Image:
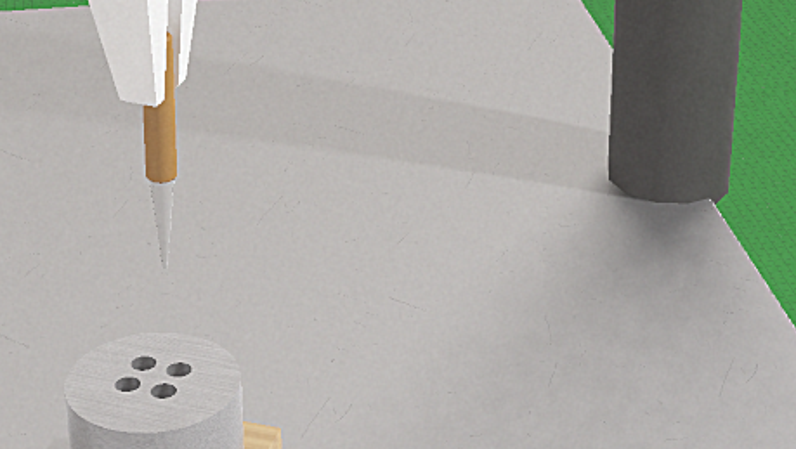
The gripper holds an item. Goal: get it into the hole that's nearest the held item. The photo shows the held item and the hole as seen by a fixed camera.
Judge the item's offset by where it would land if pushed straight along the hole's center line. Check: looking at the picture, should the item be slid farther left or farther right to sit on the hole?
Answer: Farther right
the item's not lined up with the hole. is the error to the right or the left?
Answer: to the left
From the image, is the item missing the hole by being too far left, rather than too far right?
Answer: Yes
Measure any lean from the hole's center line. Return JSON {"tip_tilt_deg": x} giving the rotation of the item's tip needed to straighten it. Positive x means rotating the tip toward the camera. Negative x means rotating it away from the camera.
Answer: {"tip_tilt_deg": -2}
